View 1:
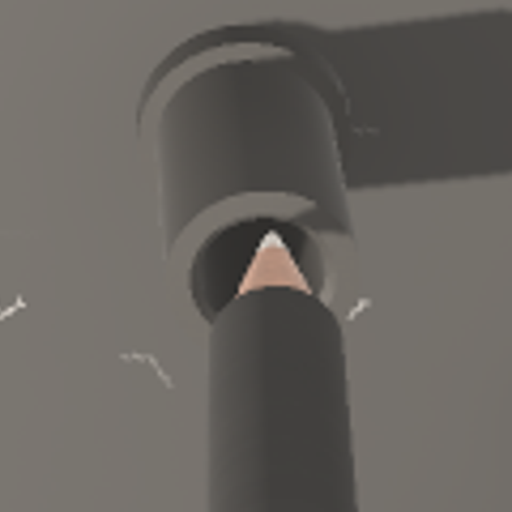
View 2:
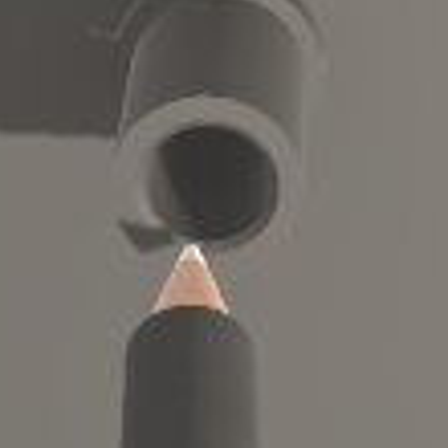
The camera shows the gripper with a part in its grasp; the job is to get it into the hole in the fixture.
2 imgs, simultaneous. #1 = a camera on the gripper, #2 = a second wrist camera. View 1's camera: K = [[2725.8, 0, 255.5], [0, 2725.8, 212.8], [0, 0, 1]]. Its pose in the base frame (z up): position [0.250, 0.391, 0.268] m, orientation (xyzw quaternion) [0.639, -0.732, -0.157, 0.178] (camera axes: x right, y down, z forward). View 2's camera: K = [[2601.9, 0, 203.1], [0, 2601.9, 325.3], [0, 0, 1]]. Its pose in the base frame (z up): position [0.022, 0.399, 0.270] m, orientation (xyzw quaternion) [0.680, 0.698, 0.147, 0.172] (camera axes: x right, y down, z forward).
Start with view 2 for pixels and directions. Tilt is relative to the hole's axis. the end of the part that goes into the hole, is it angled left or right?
left
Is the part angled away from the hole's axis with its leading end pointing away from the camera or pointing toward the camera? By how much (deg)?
3° toward
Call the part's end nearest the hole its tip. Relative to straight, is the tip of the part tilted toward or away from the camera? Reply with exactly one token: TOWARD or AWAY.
TOWARD
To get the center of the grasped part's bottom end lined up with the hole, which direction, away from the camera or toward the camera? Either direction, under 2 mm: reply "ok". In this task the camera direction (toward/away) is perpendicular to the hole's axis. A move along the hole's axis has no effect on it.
Toward
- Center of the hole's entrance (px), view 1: [263, 278]
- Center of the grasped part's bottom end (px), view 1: [272, 237]
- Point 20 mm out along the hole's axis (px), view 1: [276, 384]
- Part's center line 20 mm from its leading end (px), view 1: [275, 333]
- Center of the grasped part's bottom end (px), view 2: [190, 248]
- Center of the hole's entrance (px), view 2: [206, 187]
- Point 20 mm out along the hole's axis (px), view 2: [198, 273]
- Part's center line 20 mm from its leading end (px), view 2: [190, 349]
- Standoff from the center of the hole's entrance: 2.3 mm
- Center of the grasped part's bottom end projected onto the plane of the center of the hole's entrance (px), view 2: [191, 239]
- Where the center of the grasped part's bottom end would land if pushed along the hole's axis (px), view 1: [270, 226]
